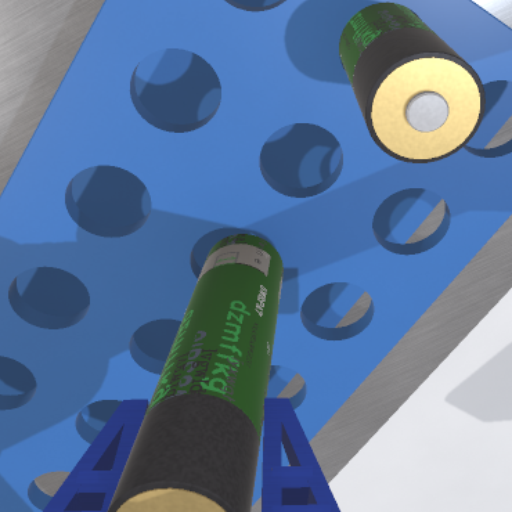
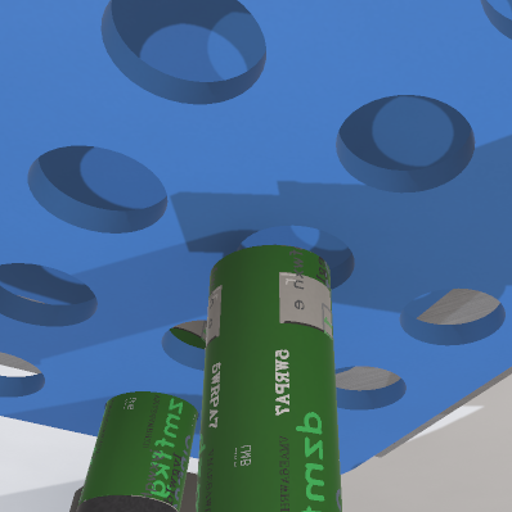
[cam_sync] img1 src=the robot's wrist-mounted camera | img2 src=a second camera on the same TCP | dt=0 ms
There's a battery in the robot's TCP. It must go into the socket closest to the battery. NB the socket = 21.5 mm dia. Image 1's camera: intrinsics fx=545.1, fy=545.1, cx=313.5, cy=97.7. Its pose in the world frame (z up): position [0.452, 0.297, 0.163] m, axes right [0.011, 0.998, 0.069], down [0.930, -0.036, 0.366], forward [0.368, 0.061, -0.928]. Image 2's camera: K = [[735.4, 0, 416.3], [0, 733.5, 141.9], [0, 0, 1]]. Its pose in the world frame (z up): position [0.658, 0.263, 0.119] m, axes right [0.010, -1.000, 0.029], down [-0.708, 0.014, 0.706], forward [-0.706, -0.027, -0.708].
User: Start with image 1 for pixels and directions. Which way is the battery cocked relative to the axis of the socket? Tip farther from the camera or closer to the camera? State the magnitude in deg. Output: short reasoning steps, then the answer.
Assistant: Tip at (244, 268)
50 mm back along its center line: (204, 424)
If it were straight, that would be at (231, 446)
The difference has a component of 18.9 px closer to the camera
At about 3.89 px/mm, that's 18.9 / 3.89 = 4.9 mm
Its rear end leans asin(4.9 / 50) = 6° that way, so its tip points farther from the camera
So: 6 degrees farther
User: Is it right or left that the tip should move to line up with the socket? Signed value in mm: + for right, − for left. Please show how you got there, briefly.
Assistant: Tip at (244, 268), socket at (230, 260)
Gap along the axis ≈ 2.8 mm
Pushed straight in, it lands at (245, 261)
Its miss has a component of 15.2 px right
Scale that way ≈ 3.68 px/mm
Offset = 15.2 / 3.68 = 4.1 mm
So: -4.1
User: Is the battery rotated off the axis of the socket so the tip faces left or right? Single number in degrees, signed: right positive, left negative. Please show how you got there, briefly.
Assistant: Tip at (244, 268)
50 mm back along its center line: (204, 424)
If it were straight, that would be at (231, 446)
The difference has a component of 29.3 px left
At about 5.54 px/mm, that's 29.3 / 5.54 = 5.3 mm
Its rear end leans asin(5.3 / 50) = 6° that way, so its tip points right
So: +6
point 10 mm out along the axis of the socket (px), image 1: (227, 285)
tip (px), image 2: (270, 273)
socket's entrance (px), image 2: (295, 262)
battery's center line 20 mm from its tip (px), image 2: (270, 382)
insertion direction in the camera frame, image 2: [-0.03, -0.71, 0.71]
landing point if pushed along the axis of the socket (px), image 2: (272, 261)
